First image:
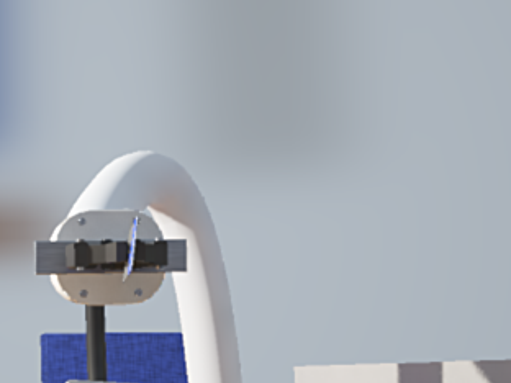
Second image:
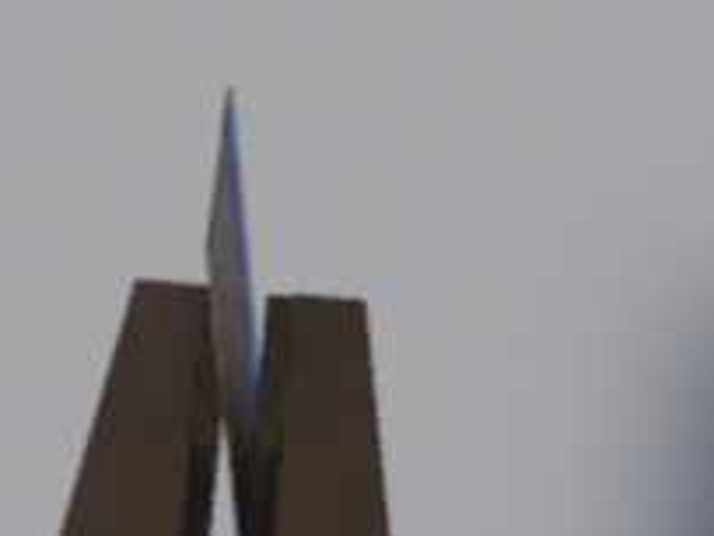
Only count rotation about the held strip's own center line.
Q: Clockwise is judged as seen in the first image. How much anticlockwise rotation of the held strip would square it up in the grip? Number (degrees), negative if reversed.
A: 10.1
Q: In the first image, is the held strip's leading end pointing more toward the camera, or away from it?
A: toward
